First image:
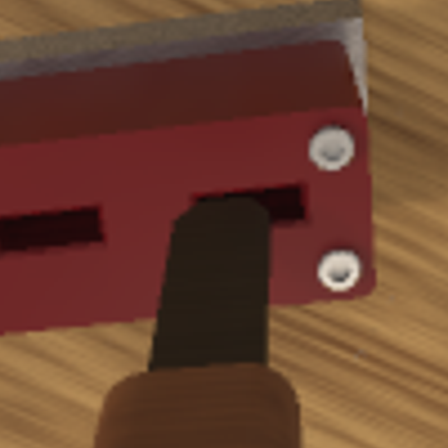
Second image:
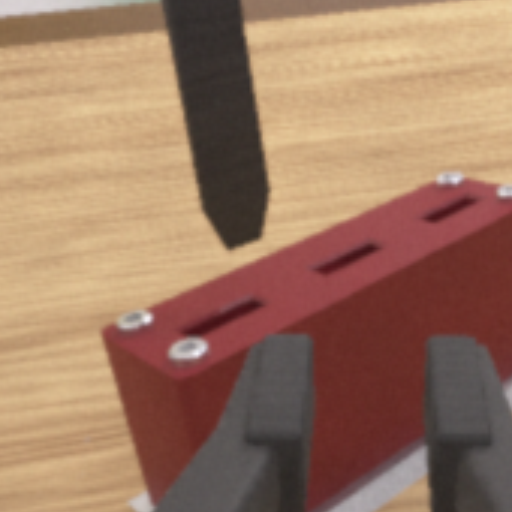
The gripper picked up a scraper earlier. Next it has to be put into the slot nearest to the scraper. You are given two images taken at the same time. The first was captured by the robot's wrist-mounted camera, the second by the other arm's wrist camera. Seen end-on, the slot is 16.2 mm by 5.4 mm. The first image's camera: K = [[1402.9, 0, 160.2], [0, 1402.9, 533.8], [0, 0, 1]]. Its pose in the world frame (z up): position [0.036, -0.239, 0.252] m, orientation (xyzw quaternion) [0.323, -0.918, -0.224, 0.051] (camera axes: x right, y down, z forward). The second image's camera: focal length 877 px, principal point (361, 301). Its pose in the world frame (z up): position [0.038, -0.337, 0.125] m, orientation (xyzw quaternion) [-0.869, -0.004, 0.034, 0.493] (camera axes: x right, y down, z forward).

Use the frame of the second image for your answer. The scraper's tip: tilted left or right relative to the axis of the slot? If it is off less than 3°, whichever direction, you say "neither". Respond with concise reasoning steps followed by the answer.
Tip at (244, 244)
30 mm back along its center line: (213, 69)
If it were straight, that would be at (209, 71)
The difference has a component of 4.8 px right
At about 6.32 px/mm, that's 4.8 / 6.32 = 0.8 mm
Its back end leans asin(0.8 / 30) = 2° that way, so its tip points left
Answer: neither
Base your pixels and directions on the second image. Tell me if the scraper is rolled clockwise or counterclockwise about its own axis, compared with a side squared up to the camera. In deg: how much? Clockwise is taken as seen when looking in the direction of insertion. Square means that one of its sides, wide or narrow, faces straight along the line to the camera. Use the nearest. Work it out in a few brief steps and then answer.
Across its tip, its midline runs from (228, 250) to (260, 238)
Square to the camera, that would run from (224, 247) to (264, 241)
So it's rolled about 32° counterclockwise
Answer: Counterclockwise, 32°
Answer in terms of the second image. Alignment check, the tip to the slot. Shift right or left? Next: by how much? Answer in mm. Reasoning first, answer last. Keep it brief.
Tip at (244, 244), slot at (223, 315)
Gap along the axis ≈ 14.5 mm
Pushed straight in, it lands at (259, 318)
Its miss has a component of 34.1 px right
Scale that way ≈ 5.53 px/mm
Offset = 34.1 / 5.53 = 6.2 mm
Answer: Left, 6.2 mm
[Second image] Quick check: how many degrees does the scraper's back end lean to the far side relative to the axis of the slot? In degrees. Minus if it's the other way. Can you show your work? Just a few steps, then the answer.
If it were straight, the scraper would be seen about 69° from end-on
It's seen about 70° from end-on
Its back end leans 70 - 69 = 1° to the far side, so its tip points to the near side
Answer: 1
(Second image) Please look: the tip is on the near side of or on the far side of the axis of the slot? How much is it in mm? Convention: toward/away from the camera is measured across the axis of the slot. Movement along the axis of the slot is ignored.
Near side, 4.1 mm
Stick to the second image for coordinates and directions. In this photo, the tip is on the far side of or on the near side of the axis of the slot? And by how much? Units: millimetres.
Near side, 4.1 mm
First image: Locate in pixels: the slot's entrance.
(250, 210)
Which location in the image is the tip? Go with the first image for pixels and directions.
(224, 202)
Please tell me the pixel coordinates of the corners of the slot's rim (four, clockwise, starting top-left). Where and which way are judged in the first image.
(194, 198), (303, 186), (305, 221), (198, 232)
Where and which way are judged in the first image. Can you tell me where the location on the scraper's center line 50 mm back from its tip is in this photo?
(208, 363)
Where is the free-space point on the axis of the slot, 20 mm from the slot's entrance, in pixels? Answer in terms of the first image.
(252, 259)
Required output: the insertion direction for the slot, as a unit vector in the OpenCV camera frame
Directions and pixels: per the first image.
[0.04, -0.54, 0.84]
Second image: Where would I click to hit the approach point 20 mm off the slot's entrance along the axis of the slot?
(201, 214)
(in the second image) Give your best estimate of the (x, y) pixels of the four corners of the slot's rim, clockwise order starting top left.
(178, 329), (250, 295), (267, 302), (194, 337)
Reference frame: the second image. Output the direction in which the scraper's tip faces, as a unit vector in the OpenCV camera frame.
[0.11, 0.91, 0.41]
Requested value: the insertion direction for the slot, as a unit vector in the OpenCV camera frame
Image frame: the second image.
[0.13, 0.89, 0.44]
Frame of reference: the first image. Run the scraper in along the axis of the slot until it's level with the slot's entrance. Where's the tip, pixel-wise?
(223, 169)
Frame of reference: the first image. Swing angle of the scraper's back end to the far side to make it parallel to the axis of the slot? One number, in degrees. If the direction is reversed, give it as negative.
-1
